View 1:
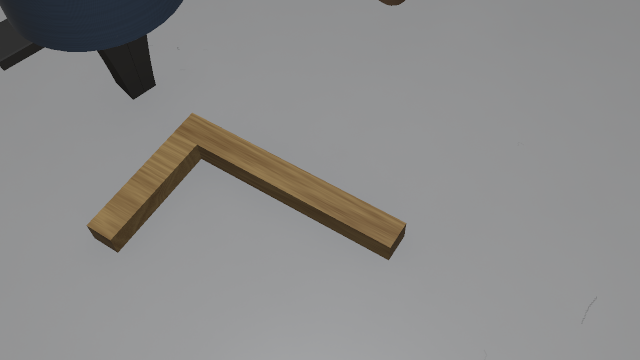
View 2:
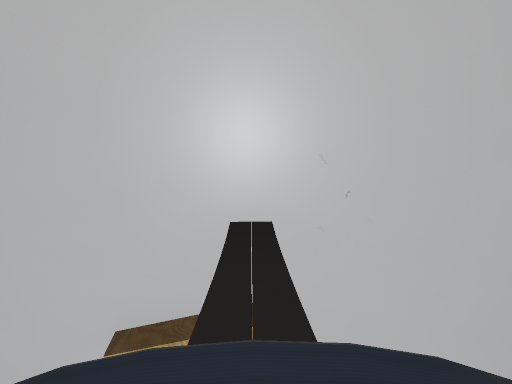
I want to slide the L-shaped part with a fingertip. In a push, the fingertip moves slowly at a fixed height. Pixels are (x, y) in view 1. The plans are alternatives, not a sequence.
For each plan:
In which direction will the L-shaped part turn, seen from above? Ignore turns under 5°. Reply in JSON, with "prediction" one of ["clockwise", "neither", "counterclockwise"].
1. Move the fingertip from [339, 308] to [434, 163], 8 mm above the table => {"prediction": "counterclockwise"}
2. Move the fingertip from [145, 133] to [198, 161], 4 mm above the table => {"prediction": "neither"}
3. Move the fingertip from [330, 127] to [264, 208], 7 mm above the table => {"prediction": "clockwise"}
